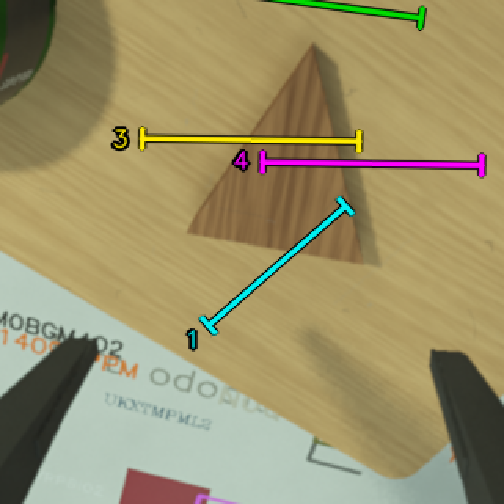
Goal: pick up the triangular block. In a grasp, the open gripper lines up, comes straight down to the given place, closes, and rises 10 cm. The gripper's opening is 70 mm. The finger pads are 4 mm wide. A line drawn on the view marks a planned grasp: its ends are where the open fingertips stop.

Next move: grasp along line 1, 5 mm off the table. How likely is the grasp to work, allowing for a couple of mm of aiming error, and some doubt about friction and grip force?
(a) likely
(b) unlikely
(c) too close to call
b
